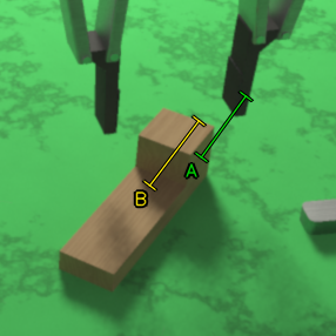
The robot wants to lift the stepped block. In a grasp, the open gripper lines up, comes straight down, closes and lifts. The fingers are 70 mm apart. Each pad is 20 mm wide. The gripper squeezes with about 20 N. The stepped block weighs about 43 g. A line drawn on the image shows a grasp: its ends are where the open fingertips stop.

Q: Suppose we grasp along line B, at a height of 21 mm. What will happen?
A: It's held firmly, and lifts cleanly.
